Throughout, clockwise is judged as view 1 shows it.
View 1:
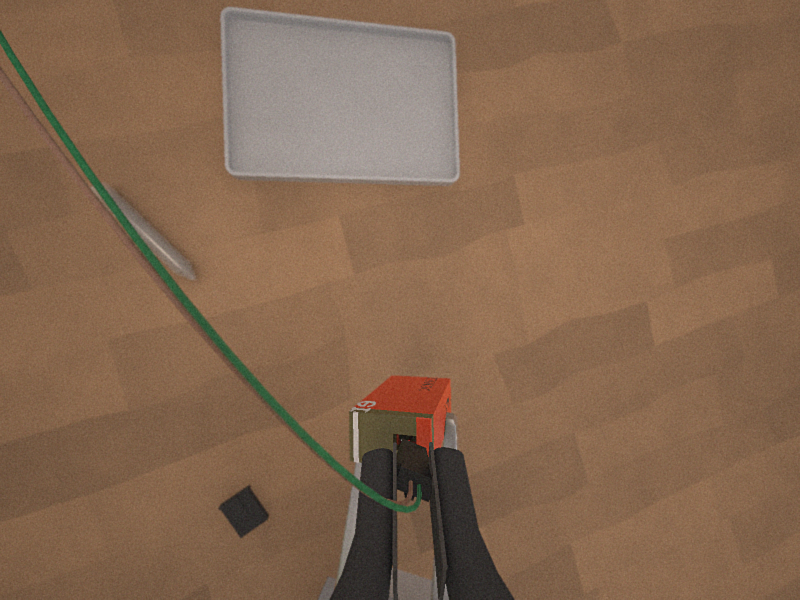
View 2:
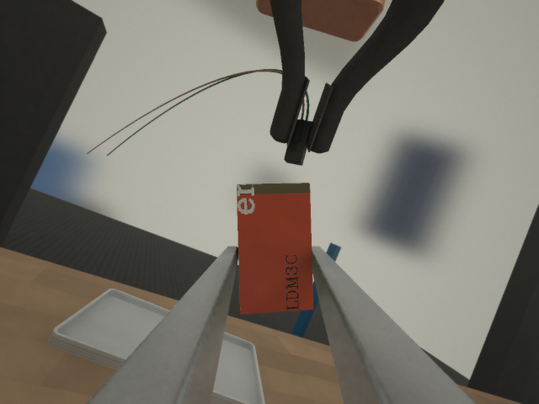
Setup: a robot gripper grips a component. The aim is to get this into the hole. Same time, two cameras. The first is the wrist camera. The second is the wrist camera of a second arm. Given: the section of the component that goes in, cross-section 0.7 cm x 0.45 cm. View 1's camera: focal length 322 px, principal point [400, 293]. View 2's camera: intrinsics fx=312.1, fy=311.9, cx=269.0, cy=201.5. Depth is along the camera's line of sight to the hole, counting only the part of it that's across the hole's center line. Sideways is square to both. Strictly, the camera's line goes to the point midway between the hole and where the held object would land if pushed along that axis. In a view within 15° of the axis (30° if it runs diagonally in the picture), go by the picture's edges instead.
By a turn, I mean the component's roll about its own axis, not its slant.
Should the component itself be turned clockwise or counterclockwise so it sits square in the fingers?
counterclockwise

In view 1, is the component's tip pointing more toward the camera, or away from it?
away

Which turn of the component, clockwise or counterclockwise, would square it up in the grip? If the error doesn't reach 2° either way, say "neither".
counterclockwise
